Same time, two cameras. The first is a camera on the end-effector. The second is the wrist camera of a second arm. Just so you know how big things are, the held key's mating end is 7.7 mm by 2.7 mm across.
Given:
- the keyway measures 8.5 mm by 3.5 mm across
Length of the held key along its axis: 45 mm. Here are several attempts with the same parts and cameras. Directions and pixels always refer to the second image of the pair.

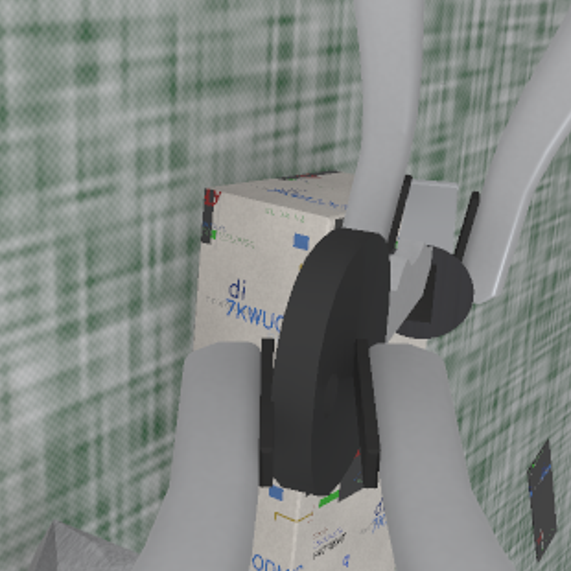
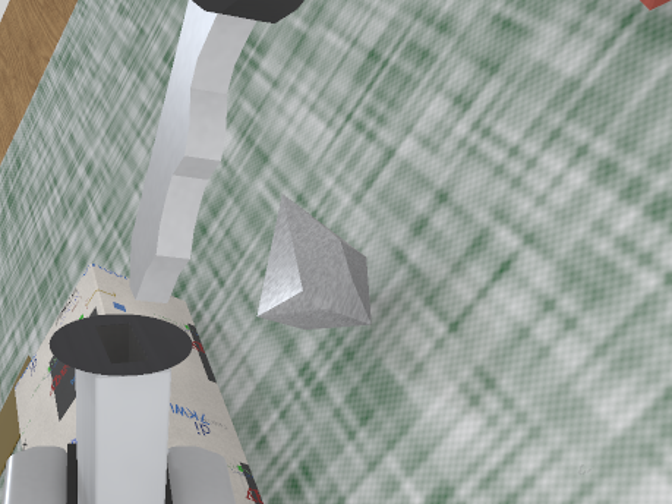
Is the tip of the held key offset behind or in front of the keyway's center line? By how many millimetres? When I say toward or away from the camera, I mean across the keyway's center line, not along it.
In front, 9.1 mm
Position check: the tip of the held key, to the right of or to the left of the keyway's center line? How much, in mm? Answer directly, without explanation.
Right, 2.3 mm
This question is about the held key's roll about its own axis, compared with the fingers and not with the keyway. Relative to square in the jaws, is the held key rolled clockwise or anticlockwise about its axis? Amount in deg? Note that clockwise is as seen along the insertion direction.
Clockwise, 2 degrees

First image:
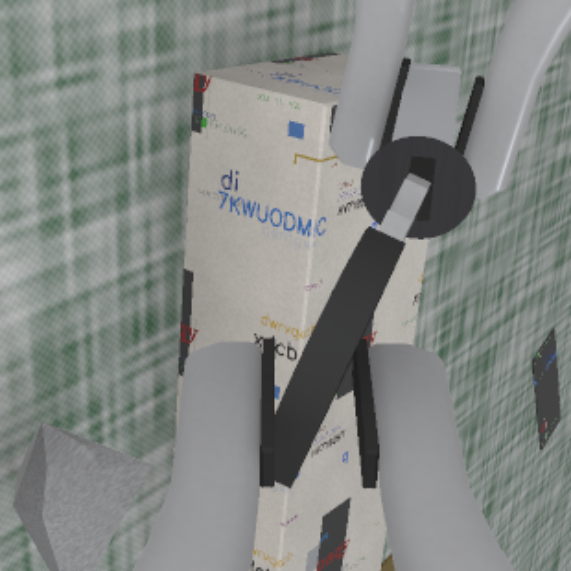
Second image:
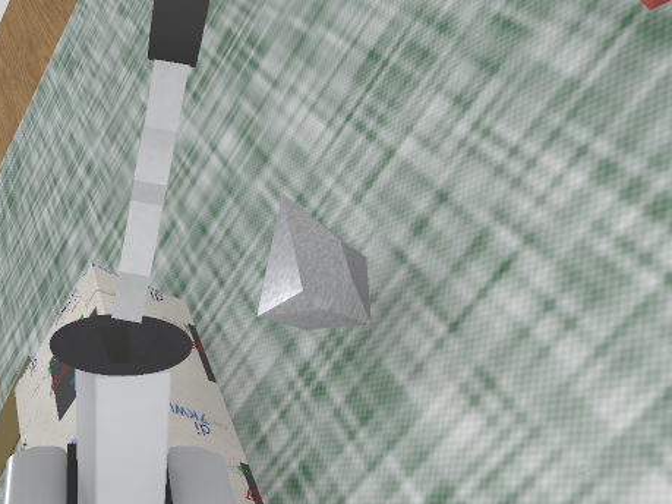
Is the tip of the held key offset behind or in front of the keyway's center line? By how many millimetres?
In front, 2.3 mm
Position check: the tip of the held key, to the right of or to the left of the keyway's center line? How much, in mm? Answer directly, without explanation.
Right, 0.6 mm
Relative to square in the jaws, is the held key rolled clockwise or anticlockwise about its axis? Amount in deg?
Clockwise, 16 degrees

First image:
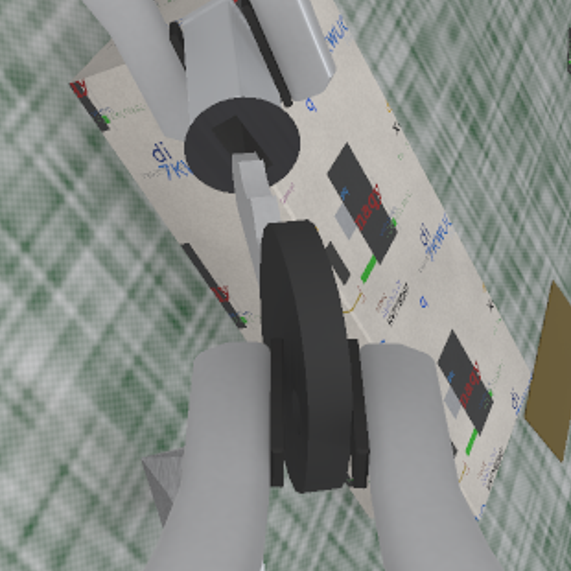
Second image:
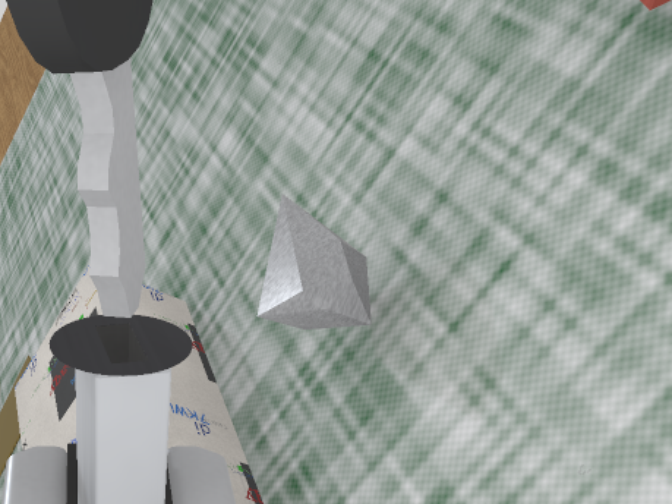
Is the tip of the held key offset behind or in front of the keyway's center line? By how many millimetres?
In front, 0.4 mm
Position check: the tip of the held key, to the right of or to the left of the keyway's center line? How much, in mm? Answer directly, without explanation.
0.0 mm
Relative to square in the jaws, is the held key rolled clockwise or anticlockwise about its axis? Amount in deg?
0 degrees
